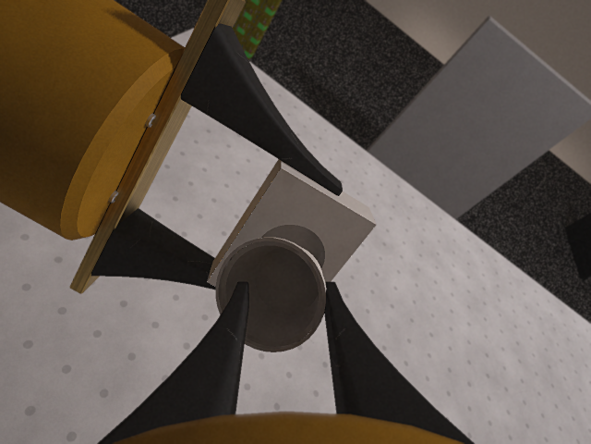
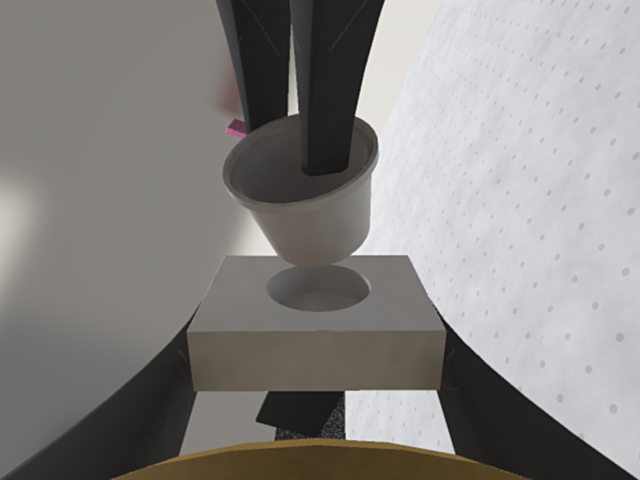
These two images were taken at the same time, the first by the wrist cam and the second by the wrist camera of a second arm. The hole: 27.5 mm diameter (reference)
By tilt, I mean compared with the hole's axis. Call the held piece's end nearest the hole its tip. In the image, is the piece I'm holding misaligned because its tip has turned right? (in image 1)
Yes
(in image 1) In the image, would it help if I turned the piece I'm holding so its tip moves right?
No
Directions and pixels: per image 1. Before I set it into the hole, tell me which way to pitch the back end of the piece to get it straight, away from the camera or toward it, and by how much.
Away from the camera by 23°
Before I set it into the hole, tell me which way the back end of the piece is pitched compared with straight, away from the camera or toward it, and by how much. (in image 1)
Toward the camera by 23°
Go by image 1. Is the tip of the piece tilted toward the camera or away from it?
away
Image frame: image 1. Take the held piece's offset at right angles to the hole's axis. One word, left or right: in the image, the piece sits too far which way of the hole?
left
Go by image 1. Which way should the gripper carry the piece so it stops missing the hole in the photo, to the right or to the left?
It should carry it to the right.
